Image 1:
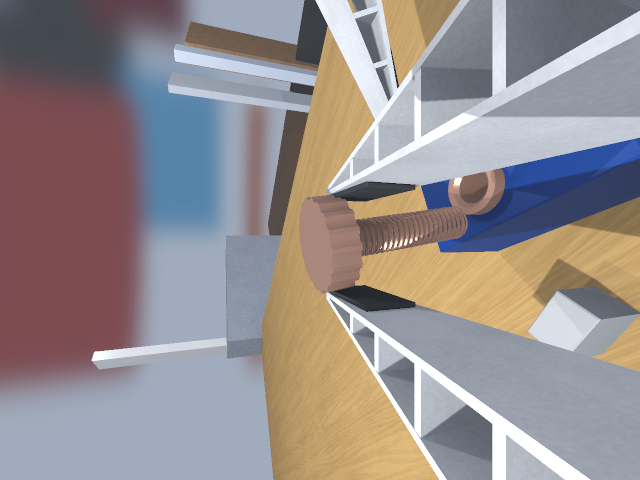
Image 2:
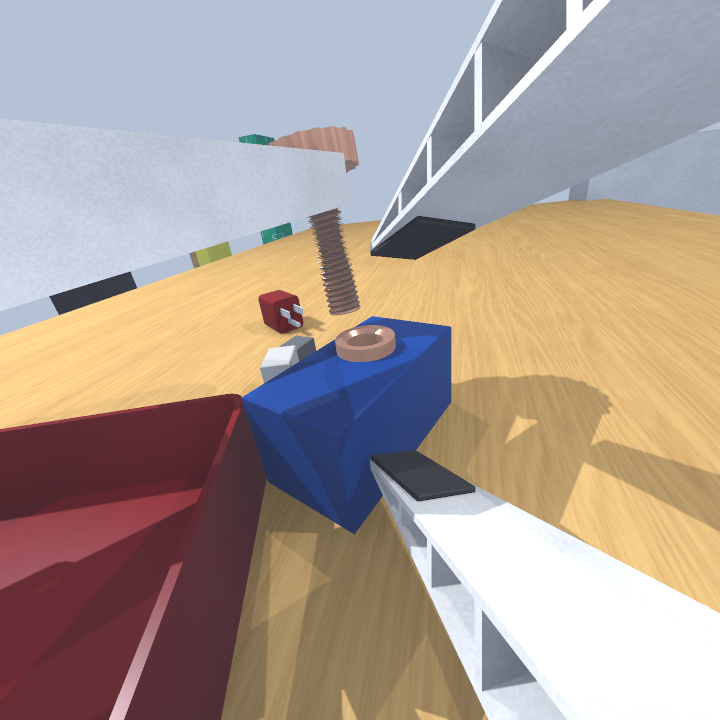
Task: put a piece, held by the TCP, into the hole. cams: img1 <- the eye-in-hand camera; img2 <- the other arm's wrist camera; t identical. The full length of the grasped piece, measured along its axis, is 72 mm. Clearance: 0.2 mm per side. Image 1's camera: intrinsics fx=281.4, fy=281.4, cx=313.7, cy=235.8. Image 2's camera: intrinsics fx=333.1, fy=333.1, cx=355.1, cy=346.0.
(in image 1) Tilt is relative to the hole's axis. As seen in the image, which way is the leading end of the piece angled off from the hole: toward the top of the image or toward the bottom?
top
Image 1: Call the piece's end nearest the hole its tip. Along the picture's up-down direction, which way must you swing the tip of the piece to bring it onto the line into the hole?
Downward
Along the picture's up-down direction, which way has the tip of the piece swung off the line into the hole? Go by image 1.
Upward
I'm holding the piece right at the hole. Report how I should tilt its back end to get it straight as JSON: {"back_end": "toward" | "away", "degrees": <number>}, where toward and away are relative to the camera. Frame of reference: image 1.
{"back_end": "away", "degrees": 2}
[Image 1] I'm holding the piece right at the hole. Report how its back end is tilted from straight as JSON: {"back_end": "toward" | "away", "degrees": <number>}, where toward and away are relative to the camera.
{"back_end": "toward", "degrees": 2}
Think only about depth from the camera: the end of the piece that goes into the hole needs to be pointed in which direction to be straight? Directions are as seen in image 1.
Toward the camera
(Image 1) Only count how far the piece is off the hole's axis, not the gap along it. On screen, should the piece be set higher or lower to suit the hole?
higher
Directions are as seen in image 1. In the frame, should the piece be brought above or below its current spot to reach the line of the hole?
Above
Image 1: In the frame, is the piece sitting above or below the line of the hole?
Below
